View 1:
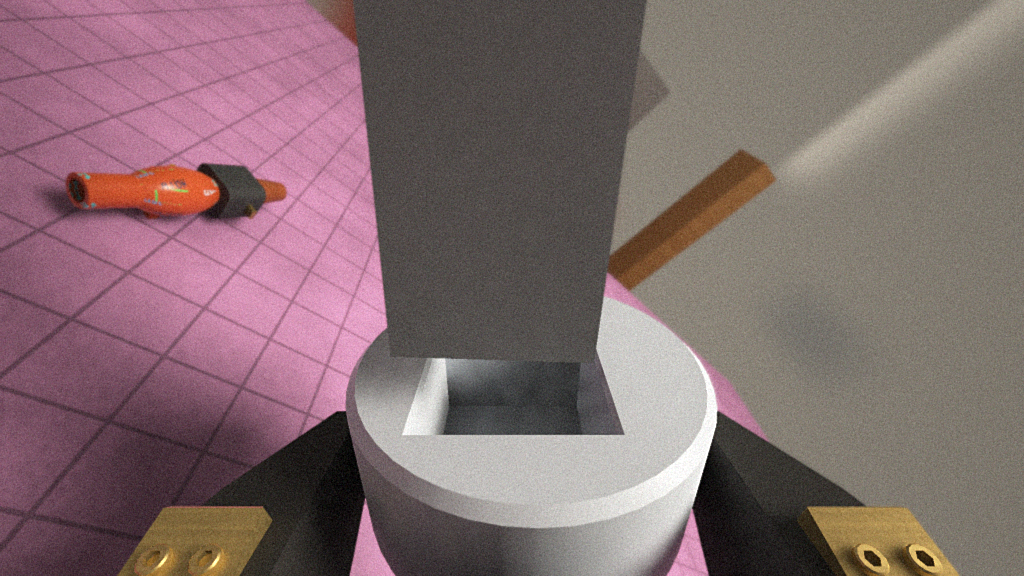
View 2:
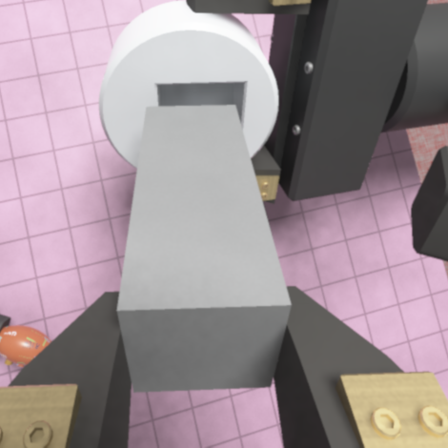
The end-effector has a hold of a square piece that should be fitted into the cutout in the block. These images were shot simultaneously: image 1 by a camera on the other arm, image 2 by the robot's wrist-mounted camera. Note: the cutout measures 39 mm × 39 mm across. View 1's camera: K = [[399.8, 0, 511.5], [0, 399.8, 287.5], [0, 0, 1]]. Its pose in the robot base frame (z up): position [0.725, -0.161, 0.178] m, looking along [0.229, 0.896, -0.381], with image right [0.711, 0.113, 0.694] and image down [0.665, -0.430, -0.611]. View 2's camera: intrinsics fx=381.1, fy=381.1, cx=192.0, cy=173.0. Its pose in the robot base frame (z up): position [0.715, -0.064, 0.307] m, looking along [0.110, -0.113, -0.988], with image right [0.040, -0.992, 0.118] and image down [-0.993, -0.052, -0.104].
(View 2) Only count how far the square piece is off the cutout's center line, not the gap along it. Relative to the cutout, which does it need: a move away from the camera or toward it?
toward

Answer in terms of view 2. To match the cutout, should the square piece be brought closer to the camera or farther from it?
Closer

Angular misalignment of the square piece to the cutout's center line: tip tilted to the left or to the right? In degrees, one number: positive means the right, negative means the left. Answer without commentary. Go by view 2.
1

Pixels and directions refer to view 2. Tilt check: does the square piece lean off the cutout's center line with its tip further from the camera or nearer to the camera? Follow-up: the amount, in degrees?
Further, 2 degrees

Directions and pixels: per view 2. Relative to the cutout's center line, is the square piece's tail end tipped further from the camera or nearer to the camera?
Nearer
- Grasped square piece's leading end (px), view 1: [496, 312]
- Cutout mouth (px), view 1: [513, 367]
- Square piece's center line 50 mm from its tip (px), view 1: [502, 63]
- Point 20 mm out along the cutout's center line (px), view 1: [513, 288]
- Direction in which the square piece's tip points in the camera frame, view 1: [-0.04, 0.91, 0.41]
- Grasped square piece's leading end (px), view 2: [191, 143]
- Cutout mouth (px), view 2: [200, 122]
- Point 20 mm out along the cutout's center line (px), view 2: [204, 146]
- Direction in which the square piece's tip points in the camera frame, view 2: [-0.03, -0.59, 0.81]
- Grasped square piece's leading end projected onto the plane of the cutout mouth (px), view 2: [190, 130]
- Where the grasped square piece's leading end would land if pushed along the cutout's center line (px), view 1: [497, 354]
